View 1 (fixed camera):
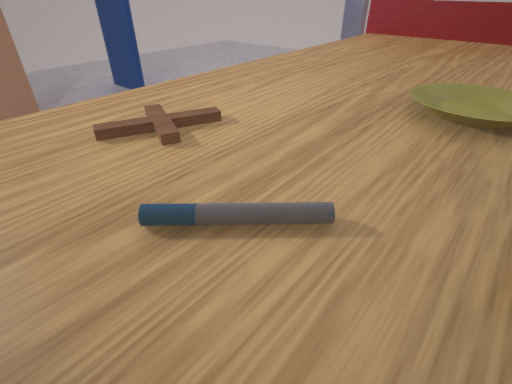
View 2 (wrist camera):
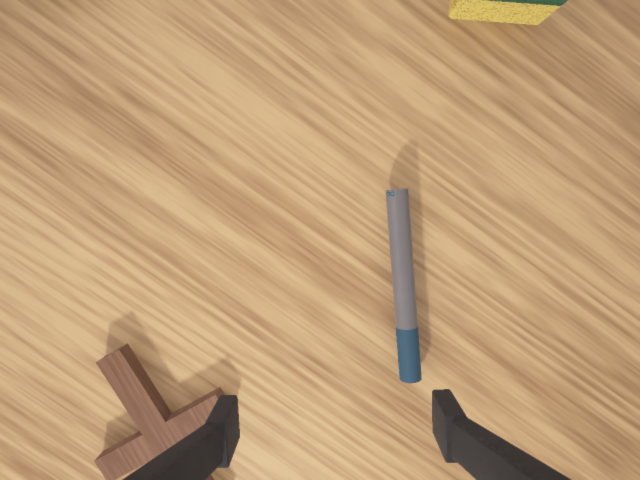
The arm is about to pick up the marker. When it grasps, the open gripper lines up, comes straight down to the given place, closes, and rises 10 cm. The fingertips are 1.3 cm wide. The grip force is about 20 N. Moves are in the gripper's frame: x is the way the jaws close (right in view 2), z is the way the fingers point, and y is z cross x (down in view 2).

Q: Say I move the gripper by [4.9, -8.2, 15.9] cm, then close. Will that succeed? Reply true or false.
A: true

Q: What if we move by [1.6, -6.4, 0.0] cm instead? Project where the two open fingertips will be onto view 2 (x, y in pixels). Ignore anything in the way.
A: [273, 235] and [477, 227]

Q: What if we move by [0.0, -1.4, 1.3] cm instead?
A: [244, 363] and [423, 358]

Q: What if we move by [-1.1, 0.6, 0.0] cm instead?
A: [208, 431] and [399, 426]
